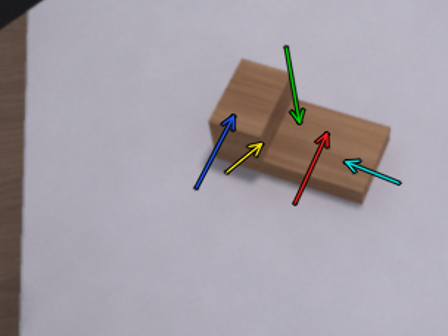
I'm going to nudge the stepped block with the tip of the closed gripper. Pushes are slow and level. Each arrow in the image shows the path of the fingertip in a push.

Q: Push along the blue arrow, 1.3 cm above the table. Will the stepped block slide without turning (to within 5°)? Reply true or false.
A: false
